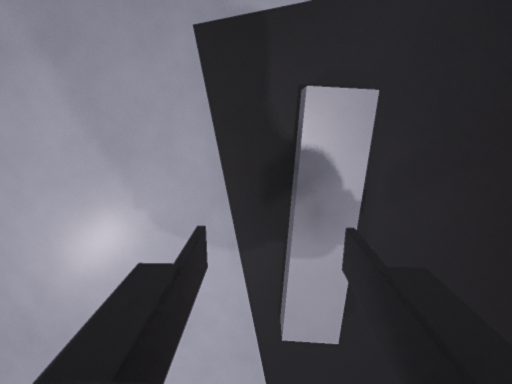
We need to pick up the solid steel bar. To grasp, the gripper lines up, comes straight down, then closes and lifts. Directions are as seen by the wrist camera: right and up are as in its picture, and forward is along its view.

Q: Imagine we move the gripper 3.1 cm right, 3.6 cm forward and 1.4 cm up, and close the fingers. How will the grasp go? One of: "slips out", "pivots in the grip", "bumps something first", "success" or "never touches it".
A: success

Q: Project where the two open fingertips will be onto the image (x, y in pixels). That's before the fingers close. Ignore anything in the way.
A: (265, 212) and (373, 214)
